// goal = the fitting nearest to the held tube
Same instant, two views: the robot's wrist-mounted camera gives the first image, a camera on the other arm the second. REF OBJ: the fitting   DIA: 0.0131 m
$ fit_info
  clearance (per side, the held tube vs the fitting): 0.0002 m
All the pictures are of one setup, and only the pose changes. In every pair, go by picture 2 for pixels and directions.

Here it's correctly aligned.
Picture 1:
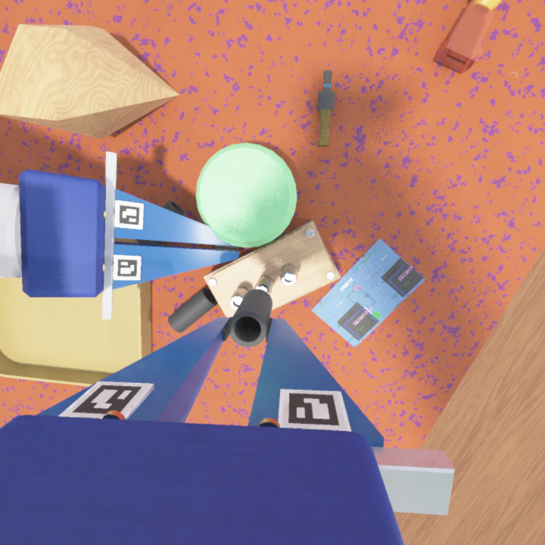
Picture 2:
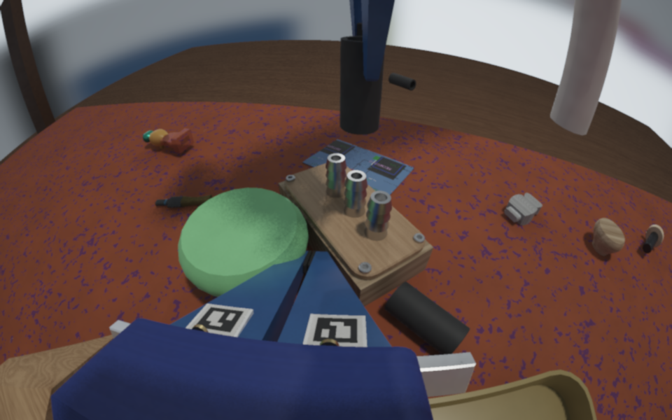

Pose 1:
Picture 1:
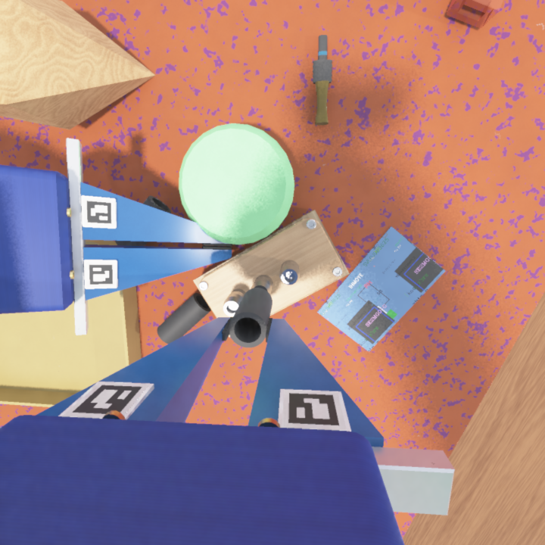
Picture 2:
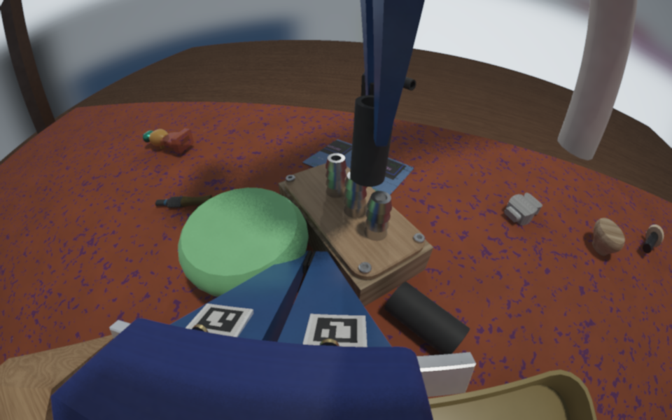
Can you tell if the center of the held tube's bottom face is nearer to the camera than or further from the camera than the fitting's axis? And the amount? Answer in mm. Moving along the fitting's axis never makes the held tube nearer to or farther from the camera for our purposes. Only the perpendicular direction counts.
nearer, 1 mm
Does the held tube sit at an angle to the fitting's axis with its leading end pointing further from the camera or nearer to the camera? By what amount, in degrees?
nearer, 0.4°
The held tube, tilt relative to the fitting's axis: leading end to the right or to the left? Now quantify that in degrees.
left, 1.7°
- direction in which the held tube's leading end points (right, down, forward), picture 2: [-0.03, 0.74, 0.68]

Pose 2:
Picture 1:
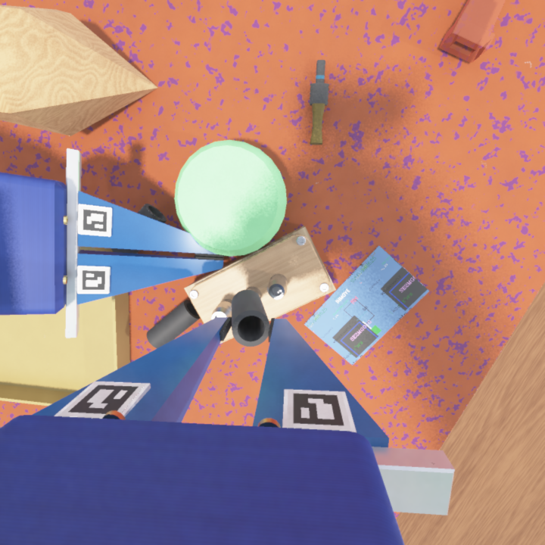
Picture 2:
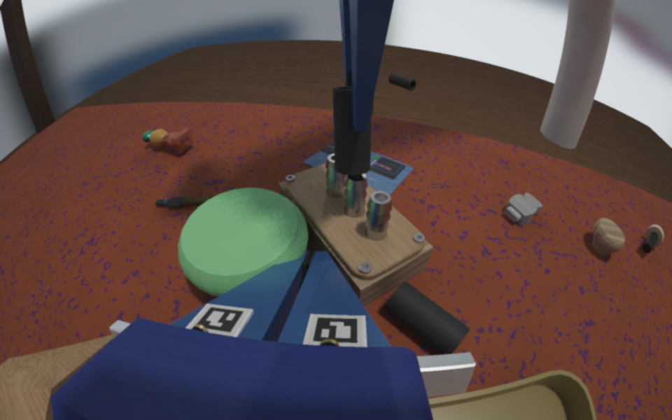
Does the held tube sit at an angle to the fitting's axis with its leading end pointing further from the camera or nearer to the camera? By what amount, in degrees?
nearer, 11.6°
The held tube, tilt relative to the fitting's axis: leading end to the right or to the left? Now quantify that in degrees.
right, 2.3°
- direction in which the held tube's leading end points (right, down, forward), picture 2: [0.03, 0.86, 0.51]

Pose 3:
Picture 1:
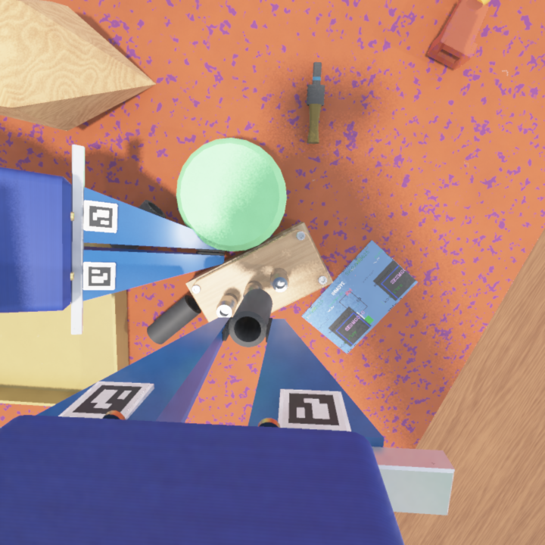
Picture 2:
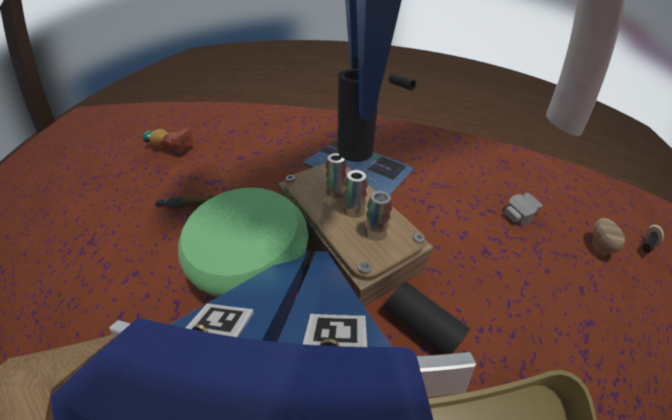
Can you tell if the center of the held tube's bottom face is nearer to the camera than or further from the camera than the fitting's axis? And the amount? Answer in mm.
further, 4 mm
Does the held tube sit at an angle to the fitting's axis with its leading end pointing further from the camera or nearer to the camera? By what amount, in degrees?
further, 4.1°
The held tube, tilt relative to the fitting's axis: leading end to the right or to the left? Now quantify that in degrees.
left, 0.6°
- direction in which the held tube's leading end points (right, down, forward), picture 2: [0.00, 0.68, 0.73]

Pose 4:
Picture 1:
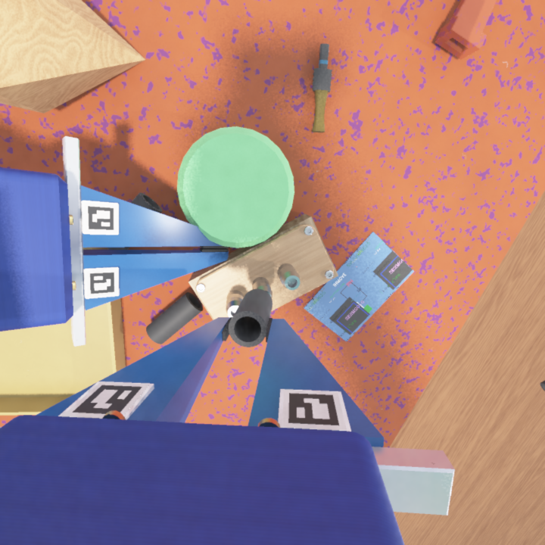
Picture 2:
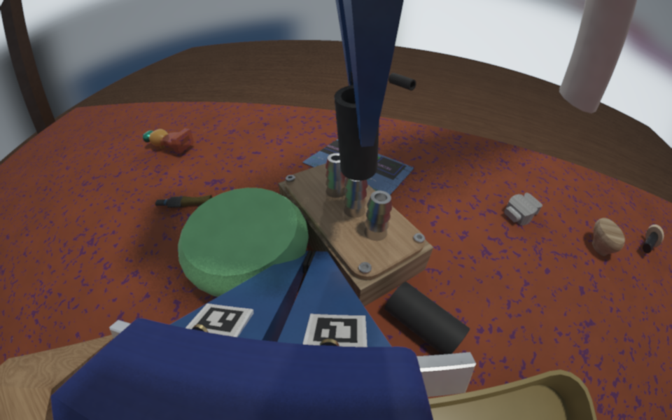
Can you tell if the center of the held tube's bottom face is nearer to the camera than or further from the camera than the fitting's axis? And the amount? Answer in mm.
nearer, 5 mm
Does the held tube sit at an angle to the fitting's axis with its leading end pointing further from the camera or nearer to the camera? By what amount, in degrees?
further, 11.3°
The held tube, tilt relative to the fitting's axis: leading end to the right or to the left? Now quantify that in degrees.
right, 3.1°
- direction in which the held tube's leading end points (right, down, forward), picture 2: [0.08, 0.59, 0.80]
